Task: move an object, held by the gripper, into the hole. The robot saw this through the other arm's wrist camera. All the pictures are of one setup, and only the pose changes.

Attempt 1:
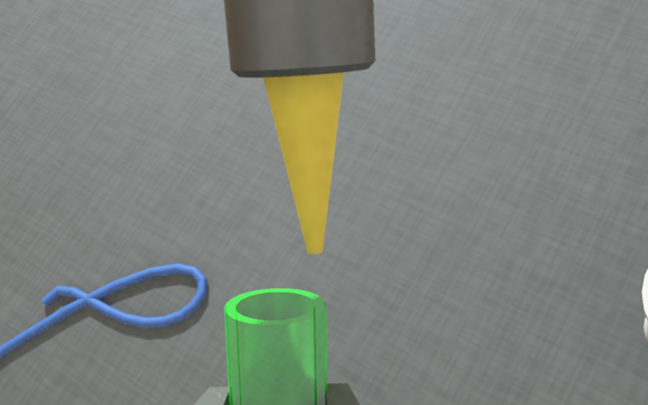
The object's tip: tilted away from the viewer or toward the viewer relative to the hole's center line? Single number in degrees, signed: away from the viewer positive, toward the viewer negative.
2
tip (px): (315, 251)

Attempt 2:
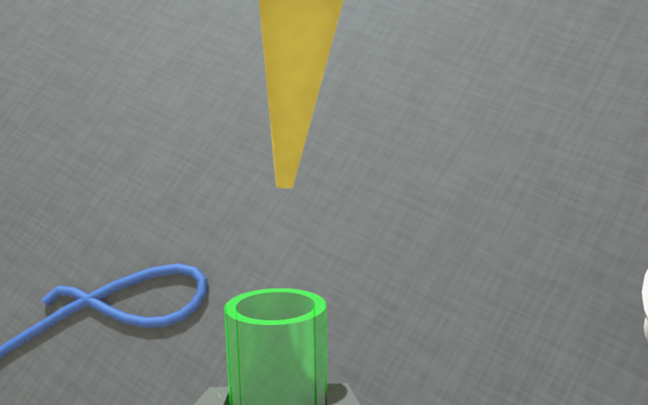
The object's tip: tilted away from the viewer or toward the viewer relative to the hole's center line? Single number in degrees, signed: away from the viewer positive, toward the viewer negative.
3
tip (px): (284, 186)

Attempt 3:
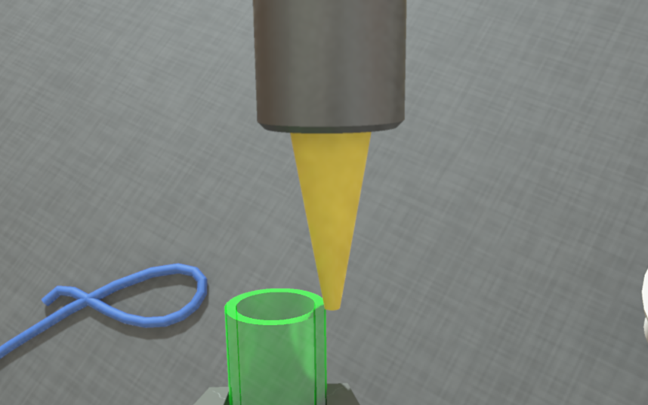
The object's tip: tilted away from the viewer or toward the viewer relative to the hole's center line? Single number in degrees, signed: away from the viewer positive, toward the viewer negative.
0
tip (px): (332, 307)

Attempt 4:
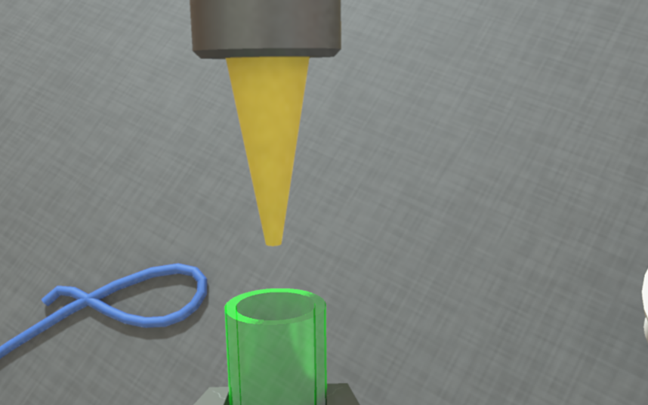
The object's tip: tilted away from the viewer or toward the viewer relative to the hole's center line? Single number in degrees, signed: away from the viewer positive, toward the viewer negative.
0
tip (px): (273, 244)

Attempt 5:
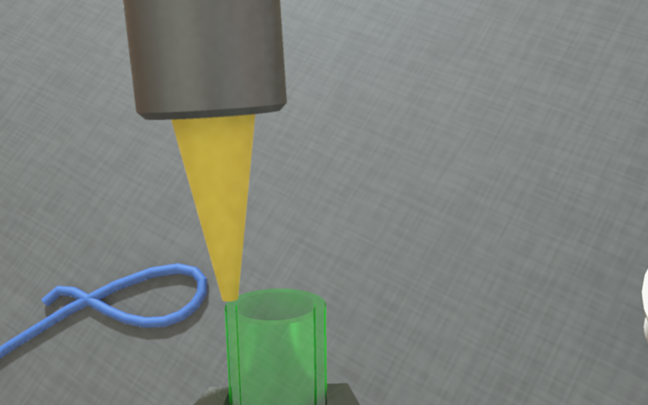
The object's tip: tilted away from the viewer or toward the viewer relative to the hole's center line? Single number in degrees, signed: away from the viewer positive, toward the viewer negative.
-1
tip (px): (230, 298)

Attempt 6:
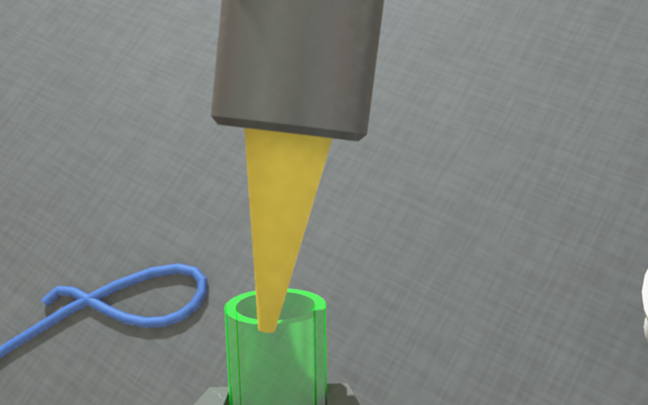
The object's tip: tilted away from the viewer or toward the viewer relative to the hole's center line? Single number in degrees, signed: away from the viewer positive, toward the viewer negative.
-5
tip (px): (266, 329)

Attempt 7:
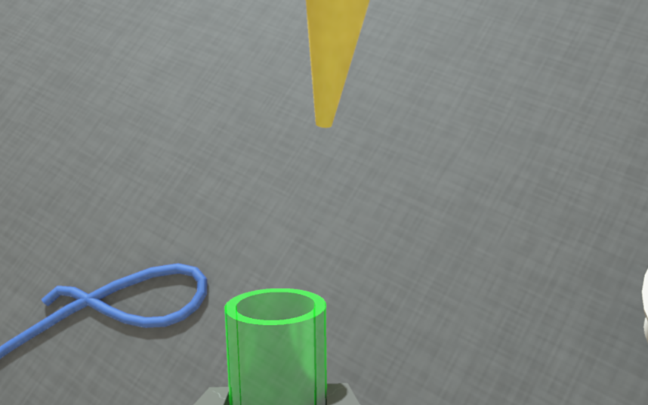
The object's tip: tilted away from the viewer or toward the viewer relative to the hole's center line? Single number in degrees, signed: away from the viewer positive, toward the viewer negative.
16
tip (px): (323, 124)

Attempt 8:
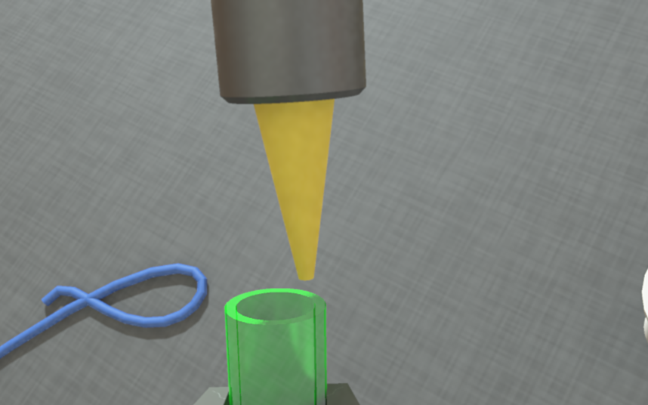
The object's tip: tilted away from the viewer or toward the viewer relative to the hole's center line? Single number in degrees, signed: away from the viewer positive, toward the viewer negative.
1
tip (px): (306, 277)
